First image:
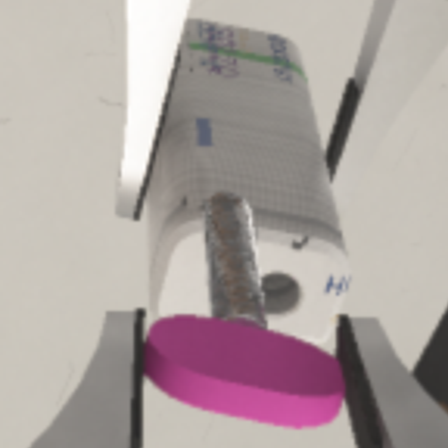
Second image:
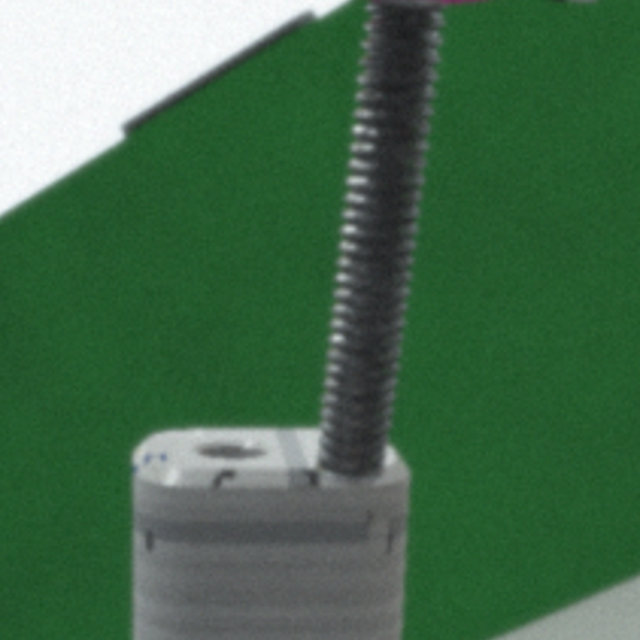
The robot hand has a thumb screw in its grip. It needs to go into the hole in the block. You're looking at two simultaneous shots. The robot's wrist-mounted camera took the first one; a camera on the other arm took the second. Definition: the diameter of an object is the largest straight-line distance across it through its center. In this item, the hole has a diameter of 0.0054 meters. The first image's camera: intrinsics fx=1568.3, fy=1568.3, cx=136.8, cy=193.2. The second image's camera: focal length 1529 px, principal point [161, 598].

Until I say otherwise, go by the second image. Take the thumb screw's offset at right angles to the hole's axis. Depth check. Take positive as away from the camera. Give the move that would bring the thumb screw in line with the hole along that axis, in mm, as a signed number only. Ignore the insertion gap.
+8
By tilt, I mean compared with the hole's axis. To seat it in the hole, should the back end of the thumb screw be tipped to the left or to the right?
left
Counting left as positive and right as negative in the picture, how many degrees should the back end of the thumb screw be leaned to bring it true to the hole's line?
4°
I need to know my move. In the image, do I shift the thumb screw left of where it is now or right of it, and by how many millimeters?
Left of it, 9 mm
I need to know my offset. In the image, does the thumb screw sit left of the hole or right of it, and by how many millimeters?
Right of it, 9 mm
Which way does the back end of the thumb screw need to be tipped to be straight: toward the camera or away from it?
The back end needs to be tipped away from the camera.
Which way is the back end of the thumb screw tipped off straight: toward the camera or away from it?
The back end is tipped toward the camera.
